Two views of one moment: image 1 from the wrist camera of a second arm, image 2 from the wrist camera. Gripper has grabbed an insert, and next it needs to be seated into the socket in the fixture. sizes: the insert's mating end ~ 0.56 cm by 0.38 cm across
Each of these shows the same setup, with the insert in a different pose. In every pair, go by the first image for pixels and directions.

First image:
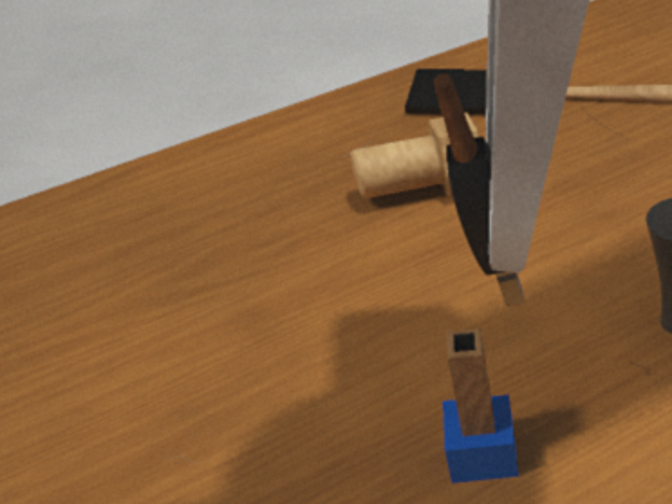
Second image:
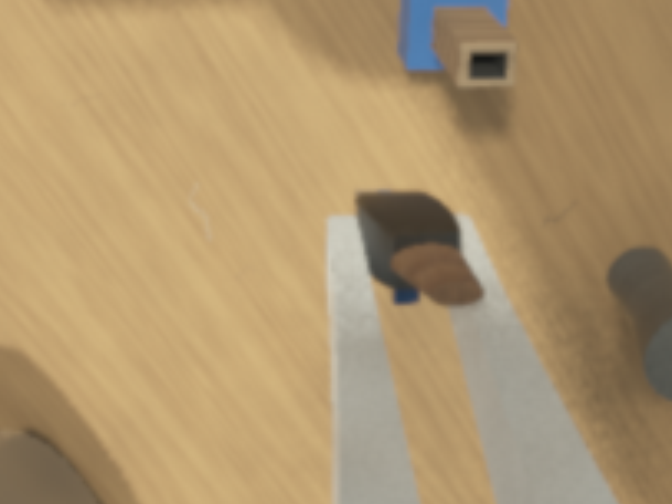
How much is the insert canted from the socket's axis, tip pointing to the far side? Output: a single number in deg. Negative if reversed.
-4.8
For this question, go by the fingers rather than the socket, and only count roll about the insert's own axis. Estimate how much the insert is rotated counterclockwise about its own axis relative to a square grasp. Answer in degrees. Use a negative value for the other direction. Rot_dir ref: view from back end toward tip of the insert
1.1
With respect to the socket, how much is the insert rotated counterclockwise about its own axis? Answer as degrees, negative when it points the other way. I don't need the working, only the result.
0.8
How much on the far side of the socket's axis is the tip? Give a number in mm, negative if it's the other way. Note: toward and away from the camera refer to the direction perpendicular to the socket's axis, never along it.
-24
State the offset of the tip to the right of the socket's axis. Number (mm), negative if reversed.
12
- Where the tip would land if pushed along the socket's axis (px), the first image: (527, 402)

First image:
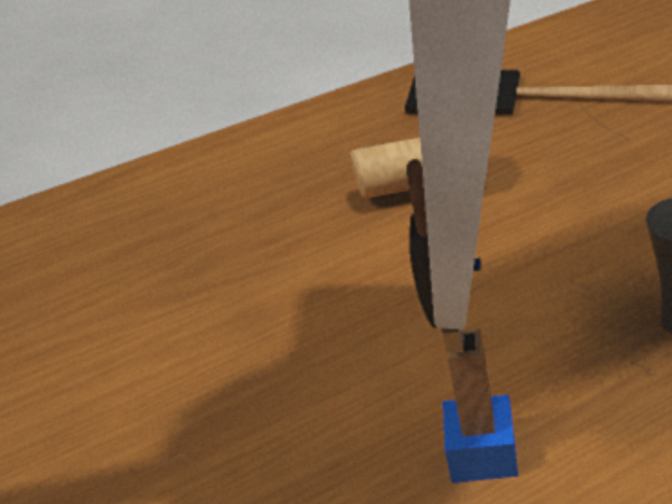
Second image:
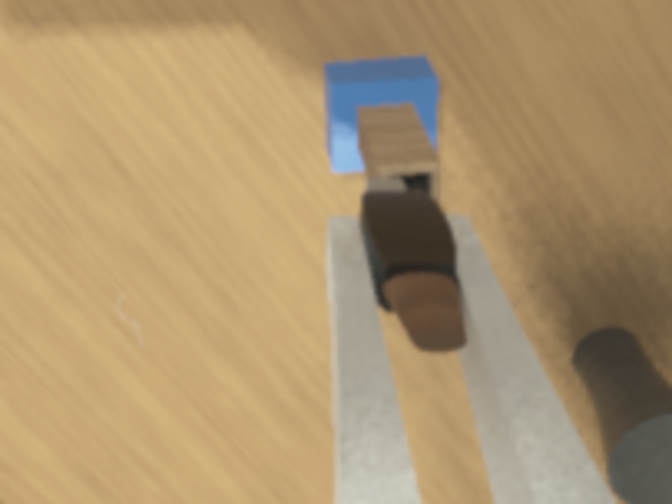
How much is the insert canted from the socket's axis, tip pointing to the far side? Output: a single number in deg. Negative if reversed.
0.1
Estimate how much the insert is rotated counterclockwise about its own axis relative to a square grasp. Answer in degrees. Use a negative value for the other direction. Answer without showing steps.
0.0
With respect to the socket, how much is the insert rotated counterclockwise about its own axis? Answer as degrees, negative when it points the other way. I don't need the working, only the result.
-3.5
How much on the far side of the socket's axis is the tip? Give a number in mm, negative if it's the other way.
-5
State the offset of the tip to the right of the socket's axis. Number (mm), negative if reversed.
-2
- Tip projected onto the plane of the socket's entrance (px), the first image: (457, 355)

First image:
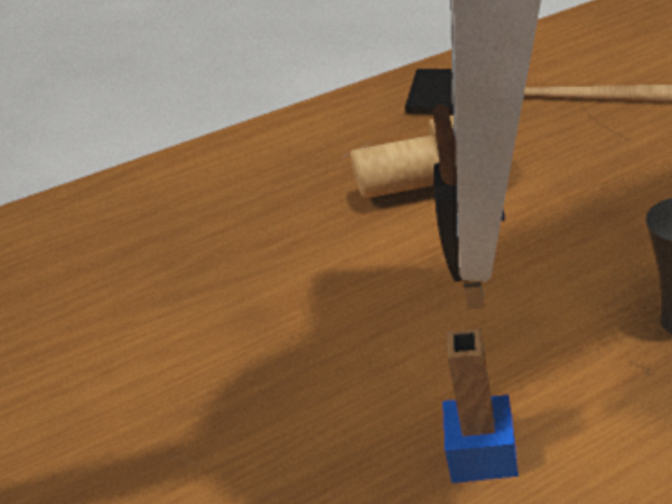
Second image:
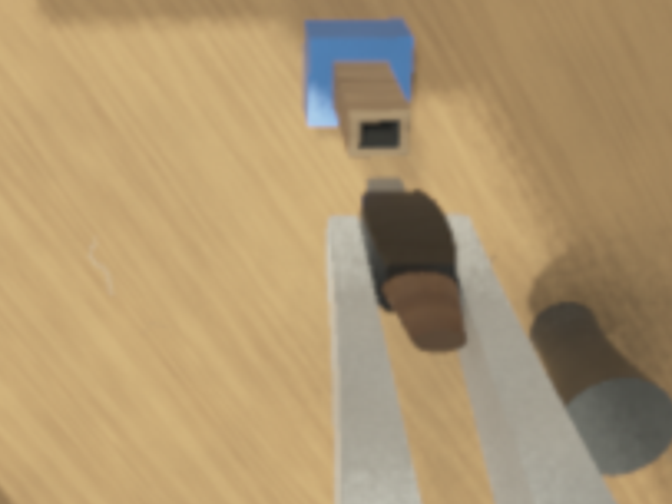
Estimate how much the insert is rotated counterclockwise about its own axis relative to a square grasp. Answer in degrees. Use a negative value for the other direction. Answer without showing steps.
0.0
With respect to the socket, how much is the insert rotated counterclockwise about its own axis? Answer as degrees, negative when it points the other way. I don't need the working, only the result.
0.0
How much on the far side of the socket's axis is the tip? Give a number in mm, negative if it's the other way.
-1
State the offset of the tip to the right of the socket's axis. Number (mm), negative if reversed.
4
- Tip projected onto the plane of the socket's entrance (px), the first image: (482, 343)
